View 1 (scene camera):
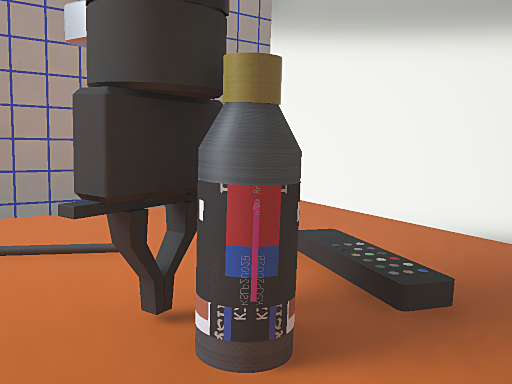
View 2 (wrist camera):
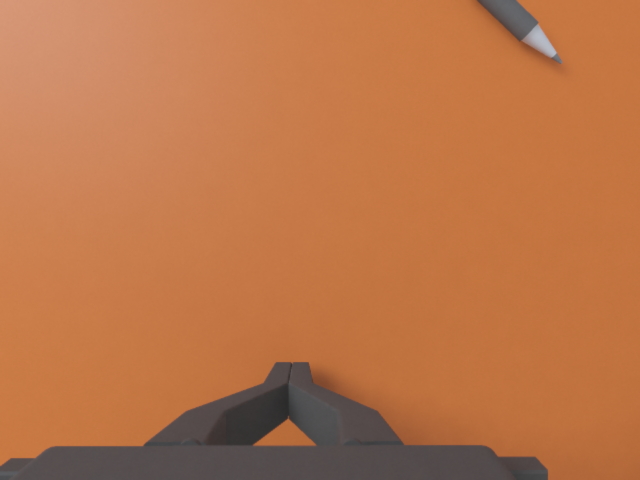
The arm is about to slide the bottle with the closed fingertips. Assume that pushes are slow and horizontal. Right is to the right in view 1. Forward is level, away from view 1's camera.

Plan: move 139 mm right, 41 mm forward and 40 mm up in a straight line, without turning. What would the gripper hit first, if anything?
The bottle
